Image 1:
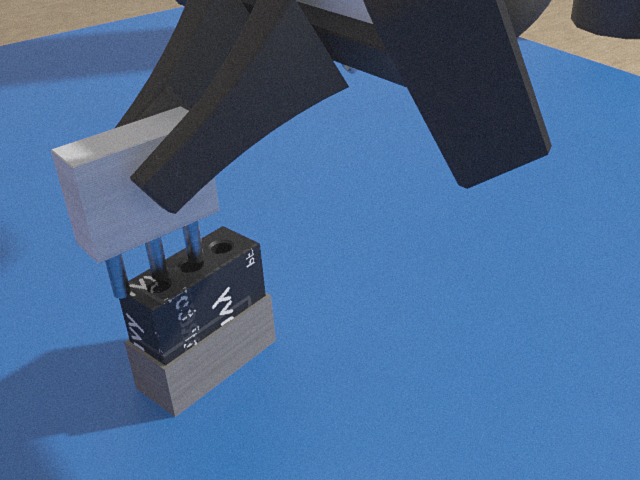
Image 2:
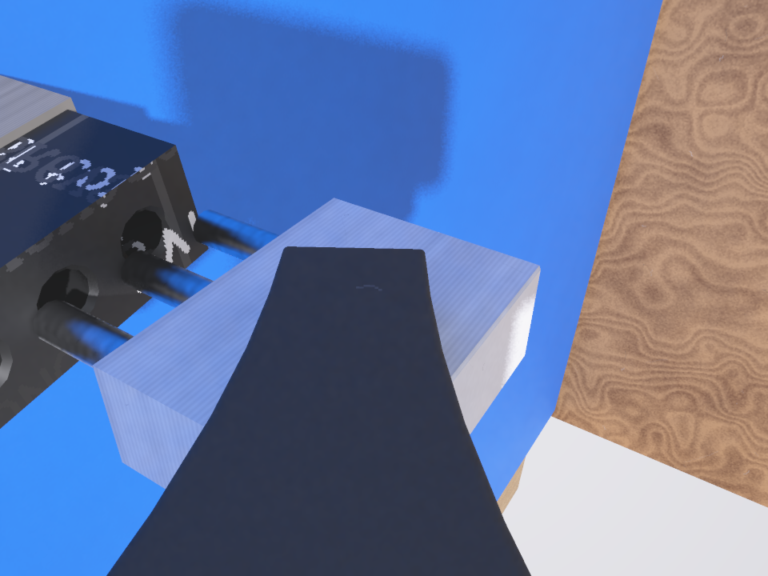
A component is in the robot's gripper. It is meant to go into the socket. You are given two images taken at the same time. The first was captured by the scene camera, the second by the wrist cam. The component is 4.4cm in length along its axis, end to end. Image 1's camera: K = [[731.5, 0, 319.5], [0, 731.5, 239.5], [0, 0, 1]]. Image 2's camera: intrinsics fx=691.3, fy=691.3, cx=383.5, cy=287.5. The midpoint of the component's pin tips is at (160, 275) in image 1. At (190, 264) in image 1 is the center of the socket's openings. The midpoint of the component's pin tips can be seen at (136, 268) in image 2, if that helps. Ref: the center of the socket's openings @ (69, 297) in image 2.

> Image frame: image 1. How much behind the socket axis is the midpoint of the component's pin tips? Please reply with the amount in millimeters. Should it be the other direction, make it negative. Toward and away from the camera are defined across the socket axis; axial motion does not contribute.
-3

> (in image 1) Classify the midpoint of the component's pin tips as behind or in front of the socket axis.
in front

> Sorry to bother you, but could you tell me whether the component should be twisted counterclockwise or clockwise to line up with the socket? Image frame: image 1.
Counterclockwise

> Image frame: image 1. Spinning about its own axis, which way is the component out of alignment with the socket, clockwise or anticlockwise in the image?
It's out clockwise.

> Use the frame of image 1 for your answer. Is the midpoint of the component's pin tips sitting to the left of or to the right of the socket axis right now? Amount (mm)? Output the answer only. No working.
9 mm left

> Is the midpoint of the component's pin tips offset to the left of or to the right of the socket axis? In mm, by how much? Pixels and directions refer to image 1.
9 mm left
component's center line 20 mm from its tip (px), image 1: (147, 216)
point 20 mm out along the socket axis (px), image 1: (180, 206)
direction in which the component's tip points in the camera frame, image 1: [0.05, 0.83, 0.55]
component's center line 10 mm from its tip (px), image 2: (196, 295)
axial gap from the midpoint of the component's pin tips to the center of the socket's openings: 0 mm
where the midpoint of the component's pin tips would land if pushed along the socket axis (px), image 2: (135, 268)
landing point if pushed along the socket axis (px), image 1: (160, 276)

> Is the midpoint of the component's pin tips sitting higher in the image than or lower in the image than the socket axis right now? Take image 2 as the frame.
higher

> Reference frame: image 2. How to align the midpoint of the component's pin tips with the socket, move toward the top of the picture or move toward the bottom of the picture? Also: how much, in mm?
6 mm down
